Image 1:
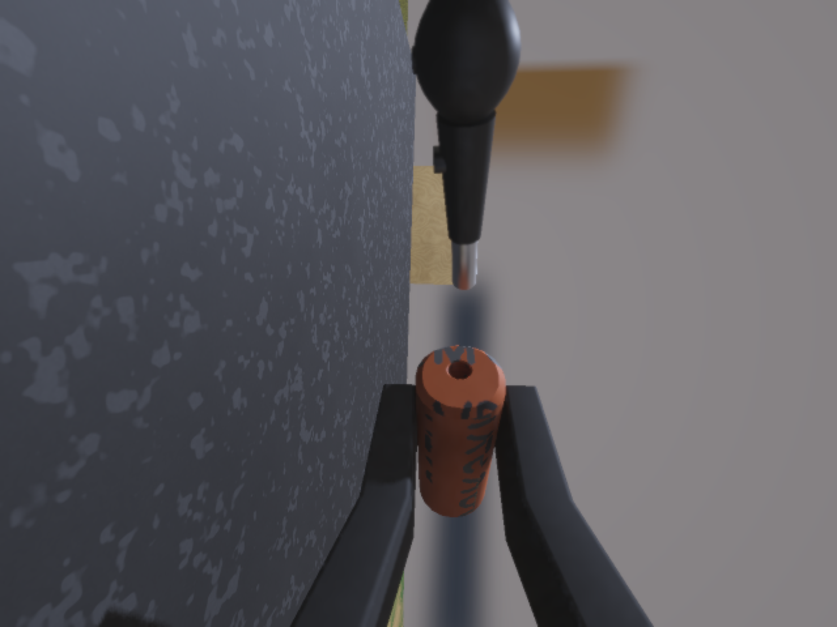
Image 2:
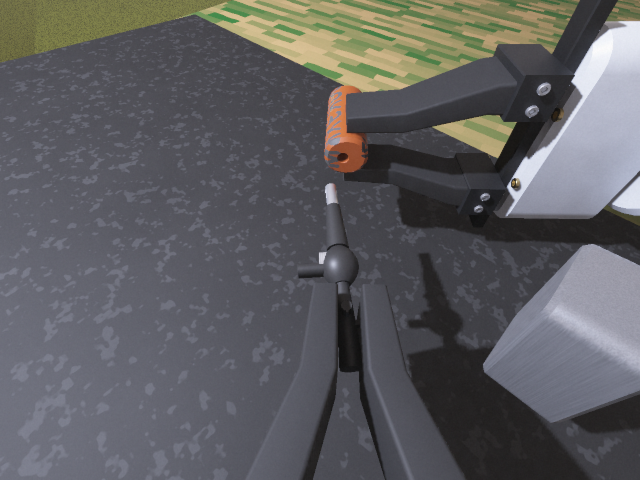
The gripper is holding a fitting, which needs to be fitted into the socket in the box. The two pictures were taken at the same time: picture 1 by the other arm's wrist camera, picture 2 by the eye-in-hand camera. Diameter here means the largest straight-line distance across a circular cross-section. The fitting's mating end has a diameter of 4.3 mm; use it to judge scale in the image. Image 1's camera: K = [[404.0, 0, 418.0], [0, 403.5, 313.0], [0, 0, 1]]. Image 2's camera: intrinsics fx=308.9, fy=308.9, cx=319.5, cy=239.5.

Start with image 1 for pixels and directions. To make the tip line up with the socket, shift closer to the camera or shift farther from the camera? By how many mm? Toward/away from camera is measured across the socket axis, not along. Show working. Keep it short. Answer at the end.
Image 1: tip at (464,281), socket at (459,369)
Image 2: tip at (330,187), socket at (343,157)
Let g be the gap along the axis, d the offset away from image 1's camera, and s the offset to the right in image 1
s ≈ -0.4 mm
In image 1 it looks 15.7 mm out along the axis: 0.64 g + 0.76 d = 15.7
In image 2 it looks -4.6 mm across the axis (right is positive): -0.99 d + 0.13 s = -4.6
Solving: g = 19.1 mm, d = 4.6 mm
Answer: 4.6 mm closer
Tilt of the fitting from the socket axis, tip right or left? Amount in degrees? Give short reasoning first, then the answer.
Tip at (464,281)
30 mm back along its center line: (465,109)
If it were straight, that would be at (477,99)
The difference has a component of 10.2 px left
At about 7.89 px/mm, that's 10.2 / 7.89 = 1.3 mm
Its rear end leans asin(1.3 / 30) = 2° that way, so its tip points right
Answer: 2 degrees right
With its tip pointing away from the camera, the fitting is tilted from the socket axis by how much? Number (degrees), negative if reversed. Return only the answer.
7
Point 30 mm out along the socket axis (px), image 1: (469,243)
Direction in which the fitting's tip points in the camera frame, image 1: [0.08, 0.66, 0.75]
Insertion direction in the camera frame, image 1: [0.02, 0.74, 0.67]
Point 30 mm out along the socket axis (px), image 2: (342,207)
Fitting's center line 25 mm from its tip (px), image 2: (336,239)
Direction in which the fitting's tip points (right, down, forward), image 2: [-0.06, -0.81, 0.59]
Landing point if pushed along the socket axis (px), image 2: (332,157)
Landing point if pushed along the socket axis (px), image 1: (458,352)
